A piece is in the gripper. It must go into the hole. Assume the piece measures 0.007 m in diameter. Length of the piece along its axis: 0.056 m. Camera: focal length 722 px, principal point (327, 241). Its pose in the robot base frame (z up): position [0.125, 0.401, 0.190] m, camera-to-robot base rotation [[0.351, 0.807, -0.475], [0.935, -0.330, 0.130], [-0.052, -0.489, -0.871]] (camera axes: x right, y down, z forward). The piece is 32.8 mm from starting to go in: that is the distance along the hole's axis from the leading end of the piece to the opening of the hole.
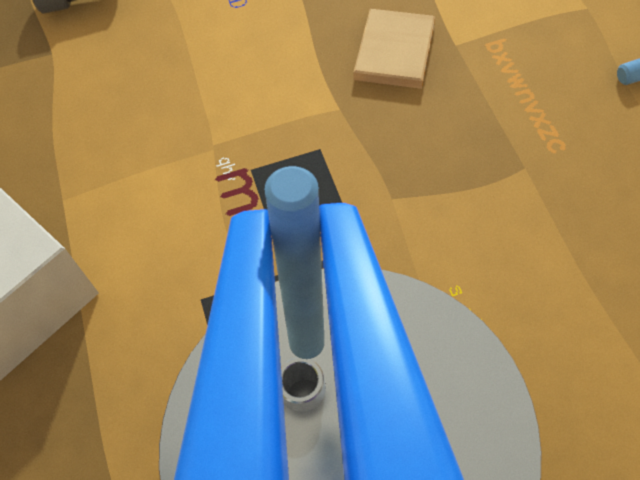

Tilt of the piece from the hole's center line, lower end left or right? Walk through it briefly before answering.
Lower end at (306, 343)
50 mm back along its center line: (293, 209)
If it were straight, that would be at (279, 211)
The difference has a component of 14.2 px right
At about 7.27 px/mm, that's 14.2 / 7.27 = 2.0 mm
Its top leans asin(2.0 / 50) = 2° that way, so its lower end points left
Answer: left
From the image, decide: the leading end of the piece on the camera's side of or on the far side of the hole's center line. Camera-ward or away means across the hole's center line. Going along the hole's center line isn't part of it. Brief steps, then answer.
Lower end at (306, 343), hole at (299, 379)
Gap along the axis ≈ 32.8 mm
Pushed straight in, it lands at (317, 394)
Its miss has a component of 18.7 px towards the camera
Scale that way ≈ 4.04 px/mm
Offset = 18.7 / 4.04 = 4.6 mm
Answer: camera's side
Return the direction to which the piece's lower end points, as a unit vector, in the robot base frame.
[-0.01, -0.04, -1.00]
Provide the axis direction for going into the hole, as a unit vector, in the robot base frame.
[0.00, 0.00, -1.00]
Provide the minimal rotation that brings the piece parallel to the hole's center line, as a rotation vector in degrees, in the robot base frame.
[2, -1, 0]
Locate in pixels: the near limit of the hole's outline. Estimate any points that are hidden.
(303, 396)
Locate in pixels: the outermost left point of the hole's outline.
(282, 383)
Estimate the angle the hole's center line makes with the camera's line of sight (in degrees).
19
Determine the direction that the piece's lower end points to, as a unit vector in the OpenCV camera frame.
[0.01, 0.49, 0.87]
